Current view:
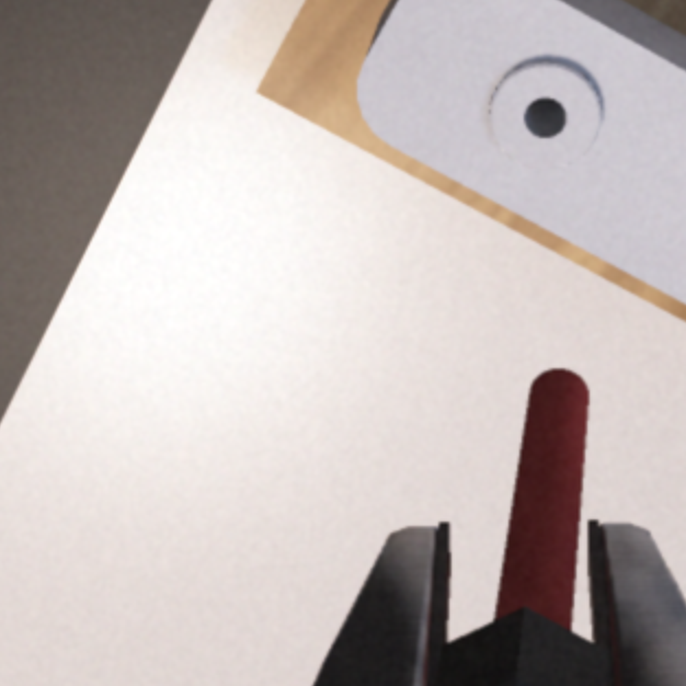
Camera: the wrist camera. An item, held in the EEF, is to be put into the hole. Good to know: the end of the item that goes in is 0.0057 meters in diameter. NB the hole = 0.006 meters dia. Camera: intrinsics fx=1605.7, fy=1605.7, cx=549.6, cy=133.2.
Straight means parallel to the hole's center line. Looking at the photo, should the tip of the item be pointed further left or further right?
It should be pointed further left.

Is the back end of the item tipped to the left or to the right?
left

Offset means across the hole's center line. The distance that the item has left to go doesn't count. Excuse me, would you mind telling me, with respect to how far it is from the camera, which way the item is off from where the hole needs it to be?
Too far from the camera
